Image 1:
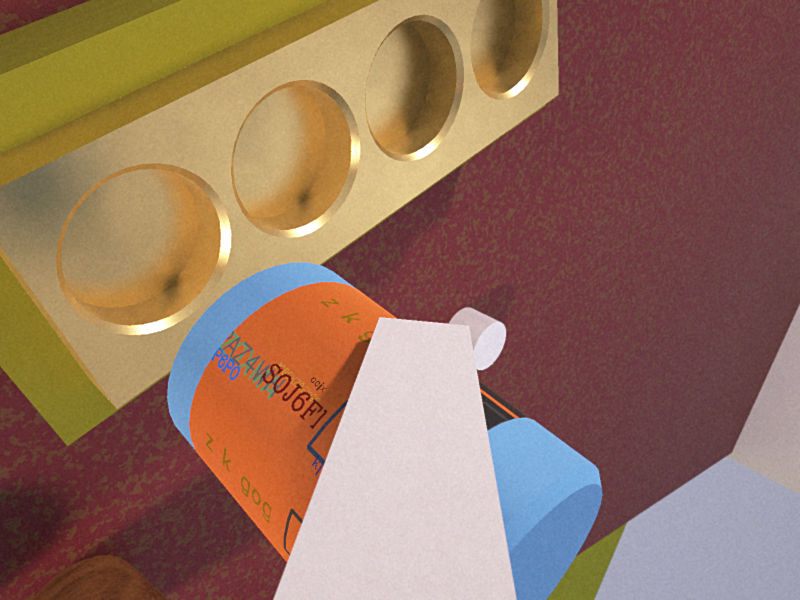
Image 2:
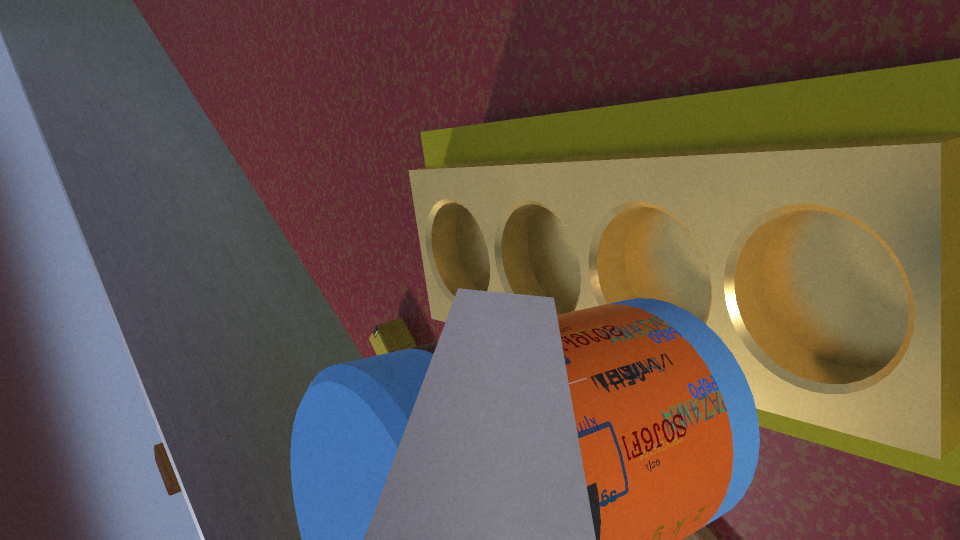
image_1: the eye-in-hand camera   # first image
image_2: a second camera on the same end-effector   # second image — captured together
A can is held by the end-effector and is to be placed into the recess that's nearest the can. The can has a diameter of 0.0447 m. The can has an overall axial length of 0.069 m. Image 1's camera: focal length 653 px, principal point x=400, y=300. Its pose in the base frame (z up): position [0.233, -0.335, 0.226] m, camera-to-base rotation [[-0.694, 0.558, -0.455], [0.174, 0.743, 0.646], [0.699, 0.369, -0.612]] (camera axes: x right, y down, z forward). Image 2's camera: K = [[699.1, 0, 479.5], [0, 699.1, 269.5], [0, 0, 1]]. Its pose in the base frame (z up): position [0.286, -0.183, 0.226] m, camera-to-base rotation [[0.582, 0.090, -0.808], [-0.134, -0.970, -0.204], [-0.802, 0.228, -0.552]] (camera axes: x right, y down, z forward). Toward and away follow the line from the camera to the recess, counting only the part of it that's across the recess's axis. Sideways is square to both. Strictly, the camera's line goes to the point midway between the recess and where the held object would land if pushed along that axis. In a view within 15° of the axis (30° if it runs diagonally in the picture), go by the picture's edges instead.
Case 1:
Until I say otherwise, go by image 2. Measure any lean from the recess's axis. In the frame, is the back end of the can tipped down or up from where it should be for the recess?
up
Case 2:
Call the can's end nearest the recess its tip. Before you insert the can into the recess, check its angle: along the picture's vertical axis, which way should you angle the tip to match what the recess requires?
Up
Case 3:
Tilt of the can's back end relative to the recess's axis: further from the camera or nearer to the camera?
Nearer
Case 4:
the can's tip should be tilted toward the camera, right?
yes
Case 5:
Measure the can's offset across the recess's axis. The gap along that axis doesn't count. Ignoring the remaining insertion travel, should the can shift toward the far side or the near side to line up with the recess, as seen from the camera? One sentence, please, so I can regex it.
It should shift toward the far side.
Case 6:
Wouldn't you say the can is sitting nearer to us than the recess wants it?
Yes
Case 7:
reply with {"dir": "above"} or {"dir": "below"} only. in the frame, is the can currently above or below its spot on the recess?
{"dir": "below"}
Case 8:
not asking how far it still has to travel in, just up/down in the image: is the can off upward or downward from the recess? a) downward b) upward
a
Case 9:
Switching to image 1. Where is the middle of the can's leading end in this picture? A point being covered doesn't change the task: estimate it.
x=264, y=353
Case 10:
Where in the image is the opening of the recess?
x=151, y=252
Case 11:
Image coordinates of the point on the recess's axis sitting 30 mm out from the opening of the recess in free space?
x=207, y=291
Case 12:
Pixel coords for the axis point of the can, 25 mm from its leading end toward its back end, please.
x=338, y=424
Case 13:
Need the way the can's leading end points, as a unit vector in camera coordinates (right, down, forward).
[-0.68, -0.48, 0.56]
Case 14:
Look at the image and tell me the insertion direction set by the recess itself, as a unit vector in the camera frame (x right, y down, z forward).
[-0.70, -0.37, 0.61]
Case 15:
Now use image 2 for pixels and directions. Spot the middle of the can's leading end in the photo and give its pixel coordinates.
x=660, y=407
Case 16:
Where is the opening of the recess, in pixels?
x=808, y=300
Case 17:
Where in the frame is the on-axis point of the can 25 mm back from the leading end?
x=572, y=441
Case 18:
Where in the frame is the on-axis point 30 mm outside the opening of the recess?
x=738, y=332
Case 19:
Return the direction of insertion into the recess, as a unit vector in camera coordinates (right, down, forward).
[0.80, -0.23, 0.55]
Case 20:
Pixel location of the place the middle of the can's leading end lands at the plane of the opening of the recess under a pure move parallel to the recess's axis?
x=832, y=319
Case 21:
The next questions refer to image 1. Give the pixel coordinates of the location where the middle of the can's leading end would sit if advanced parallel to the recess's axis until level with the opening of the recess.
x=125, y=251
